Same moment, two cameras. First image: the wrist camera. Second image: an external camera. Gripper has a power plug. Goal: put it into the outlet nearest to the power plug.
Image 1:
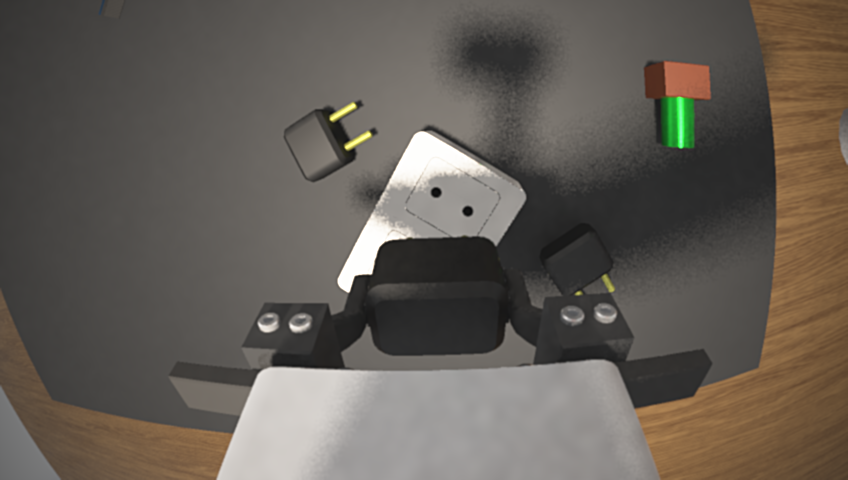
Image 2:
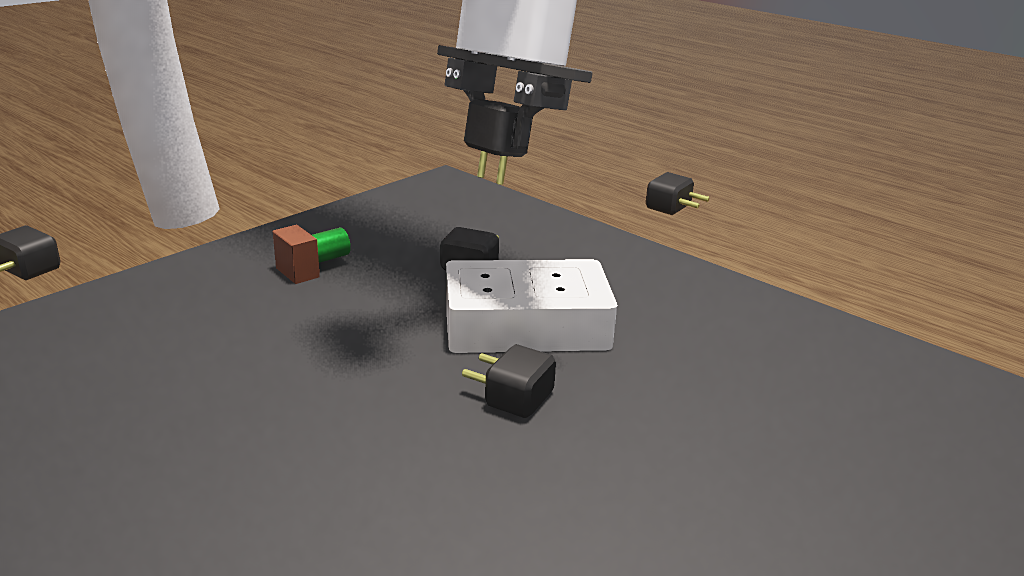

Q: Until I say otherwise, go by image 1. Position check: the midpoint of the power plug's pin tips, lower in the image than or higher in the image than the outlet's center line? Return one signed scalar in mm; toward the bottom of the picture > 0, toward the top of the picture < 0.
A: 0
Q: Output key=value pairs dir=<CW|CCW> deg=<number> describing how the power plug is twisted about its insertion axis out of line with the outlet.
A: dir=CCW deg=31
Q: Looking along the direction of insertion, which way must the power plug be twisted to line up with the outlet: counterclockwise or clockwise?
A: clockwise
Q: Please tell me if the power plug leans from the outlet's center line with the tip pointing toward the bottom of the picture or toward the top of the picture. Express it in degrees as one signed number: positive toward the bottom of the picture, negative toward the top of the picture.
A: -13
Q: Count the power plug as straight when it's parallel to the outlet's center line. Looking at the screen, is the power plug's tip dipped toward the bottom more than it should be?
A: No
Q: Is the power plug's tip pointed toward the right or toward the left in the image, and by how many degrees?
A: Toward the left, 7°
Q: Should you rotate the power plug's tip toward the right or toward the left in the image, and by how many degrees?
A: Toward the right, 7°
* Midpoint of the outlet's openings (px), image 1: (452,201)
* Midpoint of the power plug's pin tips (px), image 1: (437,240)
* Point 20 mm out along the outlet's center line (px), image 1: (448,210)
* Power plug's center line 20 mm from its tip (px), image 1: (437,273)
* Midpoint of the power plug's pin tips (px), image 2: (489,180)
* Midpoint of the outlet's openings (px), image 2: (486,282)
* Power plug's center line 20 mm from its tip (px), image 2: (495,146)
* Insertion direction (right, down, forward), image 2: [-0.04, 0.88, 0.47]
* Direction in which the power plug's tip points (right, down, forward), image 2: [-0.16, 0.95, 0.25]
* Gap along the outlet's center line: 68 mm
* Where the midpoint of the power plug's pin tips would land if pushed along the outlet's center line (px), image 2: (486,282)
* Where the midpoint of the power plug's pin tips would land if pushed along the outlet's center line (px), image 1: (452,202)
